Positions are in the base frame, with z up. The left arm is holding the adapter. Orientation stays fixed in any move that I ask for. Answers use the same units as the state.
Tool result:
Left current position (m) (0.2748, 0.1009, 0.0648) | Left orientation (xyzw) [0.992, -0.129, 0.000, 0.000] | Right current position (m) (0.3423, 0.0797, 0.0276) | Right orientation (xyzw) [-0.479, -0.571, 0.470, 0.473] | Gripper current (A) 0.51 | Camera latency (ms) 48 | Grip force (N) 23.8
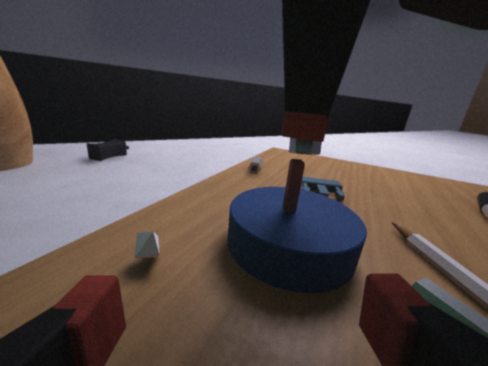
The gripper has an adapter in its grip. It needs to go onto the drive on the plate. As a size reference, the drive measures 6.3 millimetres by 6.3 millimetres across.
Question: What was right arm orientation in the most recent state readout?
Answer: [-0.479, -0.571, 0.470, 0.473]

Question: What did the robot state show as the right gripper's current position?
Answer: (0.3423, 0.0797, 0.0276)

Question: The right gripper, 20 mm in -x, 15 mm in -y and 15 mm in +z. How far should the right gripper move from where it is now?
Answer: (-0.0200, -0.0150, 0.0150)
